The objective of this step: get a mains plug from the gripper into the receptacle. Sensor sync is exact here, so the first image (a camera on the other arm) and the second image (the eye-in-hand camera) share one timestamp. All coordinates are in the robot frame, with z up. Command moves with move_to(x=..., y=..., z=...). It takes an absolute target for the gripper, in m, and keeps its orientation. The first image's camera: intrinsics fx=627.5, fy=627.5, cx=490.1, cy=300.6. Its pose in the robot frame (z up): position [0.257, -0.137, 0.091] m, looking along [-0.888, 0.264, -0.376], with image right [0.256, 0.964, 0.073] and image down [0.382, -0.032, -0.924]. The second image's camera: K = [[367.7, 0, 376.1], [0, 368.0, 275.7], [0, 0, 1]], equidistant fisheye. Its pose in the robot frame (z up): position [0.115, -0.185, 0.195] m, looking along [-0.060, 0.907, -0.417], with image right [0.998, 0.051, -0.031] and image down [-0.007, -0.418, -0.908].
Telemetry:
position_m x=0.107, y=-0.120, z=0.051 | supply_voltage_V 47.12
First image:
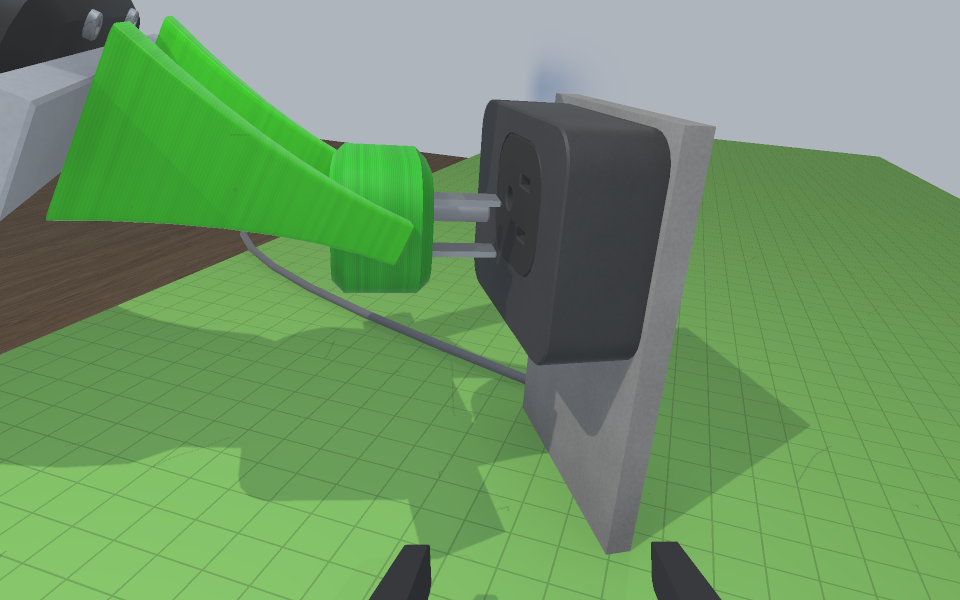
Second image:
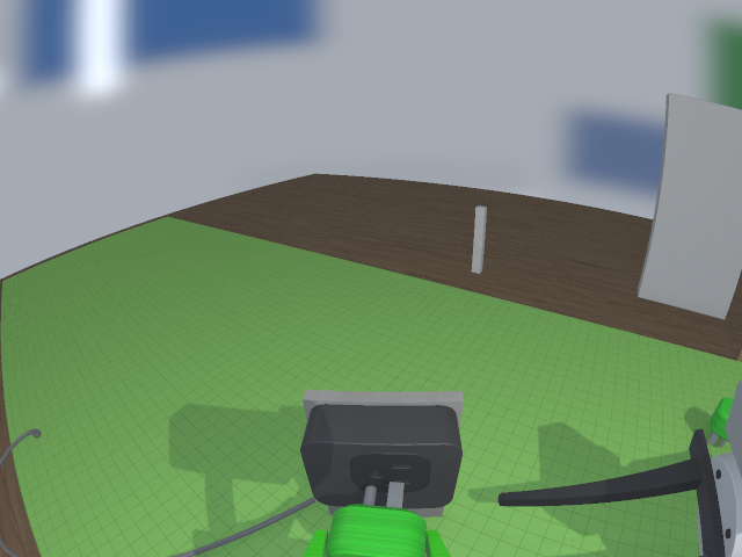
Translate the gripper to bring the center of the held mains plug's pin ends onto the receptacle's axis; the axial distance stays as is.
move_to(x=0.109, y=-0.120, z=0.056)

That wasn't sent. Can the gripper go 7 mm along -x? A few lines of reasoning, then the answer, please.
Now at x=0.107, y=-0.120, z=0.051
Move by x=-0.007, y=0.000, z=0.000
x: 0.107 - 0.007 = 0.100
y: -0.120 + 0.000 = -0.120
z: 0.051 + 0.000 = 0.051
Answer: move_to(x=0.100, y=-0.120, z=0.051)
